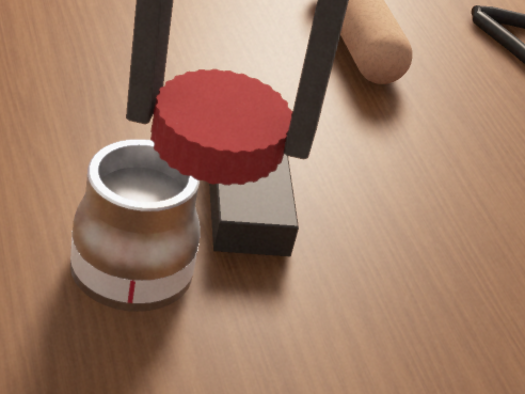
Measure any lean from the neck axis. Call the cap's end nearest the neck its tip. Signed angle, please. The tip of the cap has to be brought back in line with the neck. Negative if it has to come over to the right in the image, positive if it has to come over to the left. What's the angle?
-2°
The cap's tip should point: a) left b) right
b
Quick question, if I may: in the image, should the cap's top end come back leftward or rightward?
It should come back 2° leftward.
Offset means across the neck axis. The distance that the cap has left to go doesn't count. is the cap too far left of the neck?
no
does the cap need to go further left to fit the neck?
yes
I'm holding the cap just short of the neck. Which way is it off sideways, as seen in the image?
Right.
